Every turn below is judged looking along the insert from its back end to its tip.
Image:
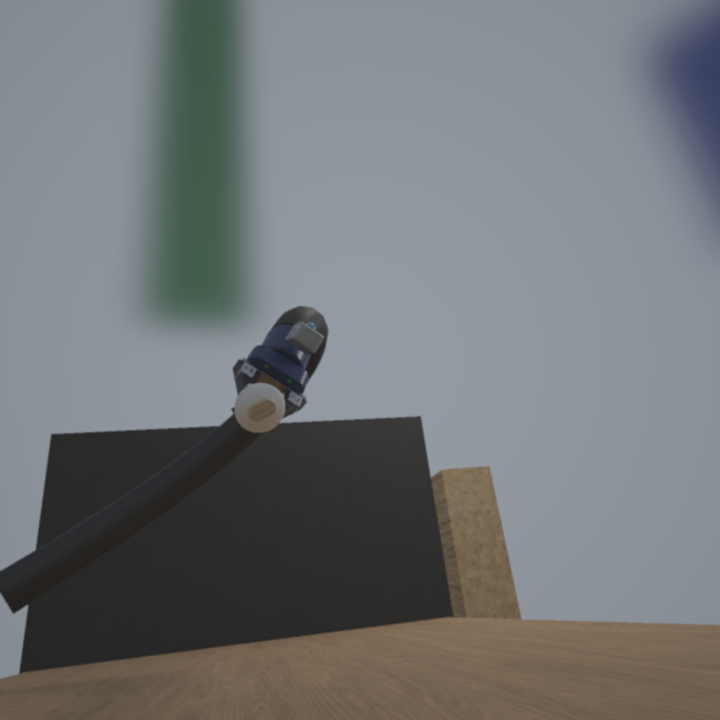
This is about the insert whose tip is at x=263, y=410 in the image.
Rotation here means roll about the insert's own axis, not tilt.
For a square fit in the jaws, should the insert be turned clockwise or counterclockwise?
Clockwise
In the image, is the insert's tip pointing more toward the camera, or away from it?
Toward
